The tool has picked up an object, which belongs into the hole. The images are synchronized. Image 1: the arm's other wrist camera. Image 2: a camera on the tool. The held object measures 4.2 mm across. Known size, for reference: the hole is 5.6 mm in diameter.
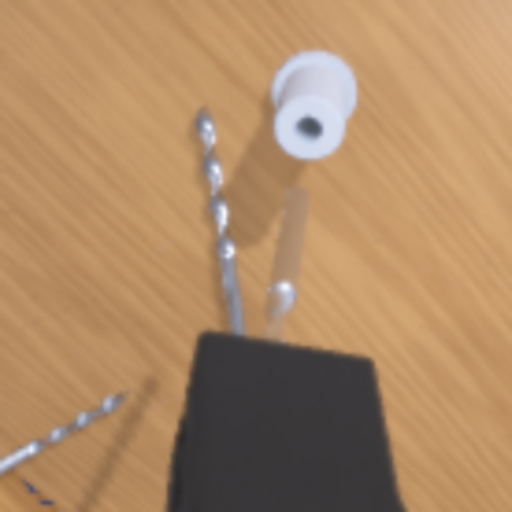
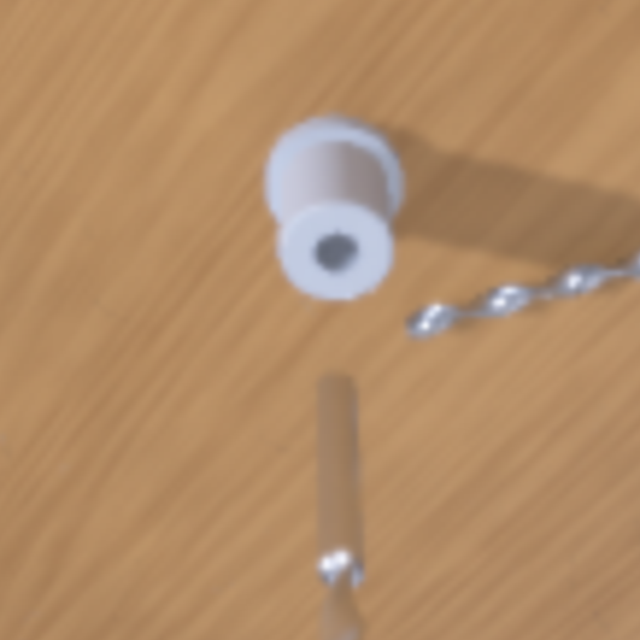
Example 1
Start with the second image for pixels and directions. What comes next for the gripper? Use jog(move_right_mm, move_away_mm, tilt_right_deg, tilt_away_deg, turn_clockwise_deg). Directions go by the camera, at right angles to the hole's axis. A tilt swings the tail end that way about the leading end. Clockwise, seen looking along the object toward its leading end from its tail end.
jog(0.6, 0.0, 0, 0, 0)
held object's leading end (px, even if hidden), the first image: [298, 196]
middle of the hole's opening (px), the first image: [308, 129]
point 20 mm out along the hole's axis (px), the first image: [301, 175]
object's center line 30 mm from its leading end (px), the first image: [282, 294]
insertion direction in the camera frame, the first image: [0.11, -0.66, 0.74]
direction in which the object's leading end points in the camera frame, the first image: [0.11, -0.66, 0.74]
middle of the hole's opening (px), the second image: [337, 253]
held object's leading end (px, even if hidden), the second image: [336, 385]
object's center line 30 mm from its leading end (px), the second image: [341, 570]
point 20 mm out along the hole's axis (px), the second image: [340, 340]
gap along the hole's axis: 2.91 cm
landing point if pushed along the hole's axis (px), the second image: [332, 253]
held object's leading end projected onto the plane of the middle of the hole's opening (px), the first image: [309, 126]
